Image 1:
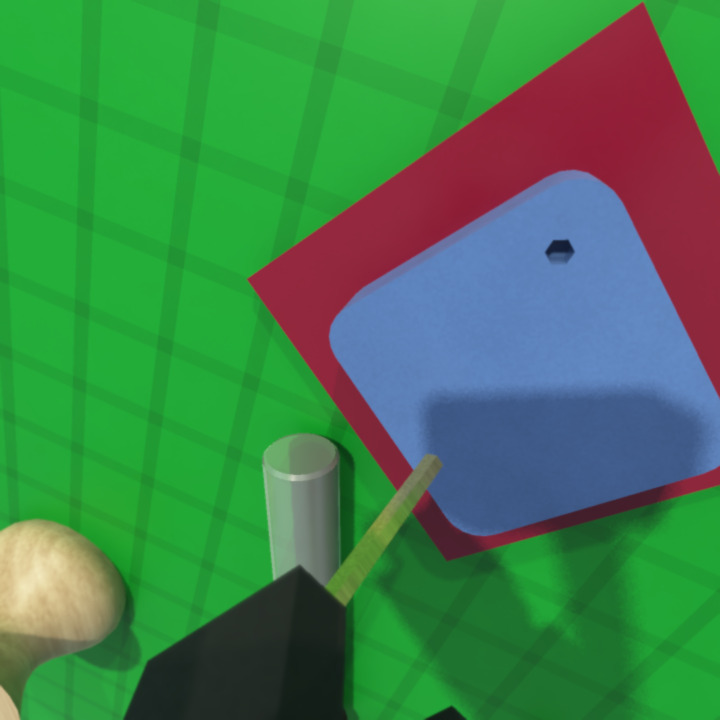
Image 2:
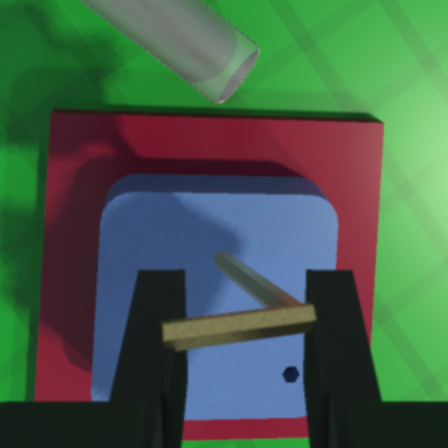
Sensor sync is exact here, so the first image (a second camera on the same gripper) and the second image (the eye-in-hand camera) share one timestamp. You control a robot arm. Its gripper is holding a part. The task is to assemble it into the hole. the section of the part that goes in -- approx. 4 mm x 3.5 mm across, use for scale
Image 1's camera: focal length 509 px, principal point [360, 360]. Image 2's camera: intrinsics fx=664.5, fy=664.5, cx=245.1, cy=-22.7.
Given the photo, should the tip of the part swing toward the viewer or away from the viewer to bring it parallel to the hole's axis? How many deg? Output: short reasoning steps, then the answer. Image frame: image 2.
Tip at [221, 258]
50 mm back along its center line: [286, 309]
If it were straight, that would be at [248, 405]
The difference has a component of 71.8 px toward the viewer
At about 6.43 px/mm, that's 71.8 / 6.43 = 11.2 mm
Its rear end leans asin(11.2 / 50) = 13° that way, so its tip points away from the viewer
Answer: Toward, 13 deg
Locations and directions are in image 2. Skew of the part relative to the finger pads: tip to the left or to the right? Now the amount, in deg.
Left, 14 deg
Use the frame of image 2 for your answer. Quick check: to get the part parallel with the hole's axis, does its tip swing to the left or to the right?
Right
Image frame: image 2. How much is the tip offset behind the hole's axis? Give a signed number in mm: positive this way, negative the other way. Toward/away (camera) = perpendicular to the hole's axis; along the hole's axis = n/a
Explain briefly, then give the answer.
Image 2: tip at [221, 258], hole at [290, 374]
Image 1: tip at [433, 461], hole at [559, 252]
Let g be the gap along the axis, d the offset away from image 2's camera, and s the offset to the right in image 2
s ≈ -9.1 mm
In image 2 it looks -25.7 mm out along the axis: 0.55 g + 0.83 d + 0.04 s = -25.7
In image 1 it looks -30.2 mm across the axis (right is positive): 0.9 d - 0.44 s = -30.2
Solving: g = 11.3 mm, d = -38.0 mm
Answer: -38.0
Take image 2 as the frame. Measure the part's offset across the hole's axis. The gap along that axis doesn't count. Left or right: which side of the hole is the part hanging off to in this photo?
left
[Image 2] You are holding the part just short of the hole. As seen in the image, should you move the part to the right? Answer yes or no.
Yes
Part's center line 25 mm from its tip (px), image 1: [359, 563]
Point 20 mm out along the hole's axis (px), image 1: [572, 289]
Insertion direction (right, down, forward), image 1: [0.26, -0.42, 0.87]
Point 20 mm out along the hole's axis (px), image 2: [308, 431]
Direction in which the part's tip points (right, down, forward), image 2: [-0.23, 0.24, 0.94]
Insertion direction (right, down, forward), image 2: [-0.12, -0.02, 0.99]
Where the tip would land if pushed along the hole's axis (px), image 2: [217, 237]
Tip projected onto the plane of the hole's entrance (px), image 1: [441, 426]
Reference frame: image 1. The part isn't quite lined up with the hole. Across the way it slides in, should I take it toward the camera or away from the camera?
toward
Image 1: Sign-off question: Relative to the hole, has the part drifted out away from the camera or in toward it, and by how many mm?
Out away from the camera, 35.1 mm
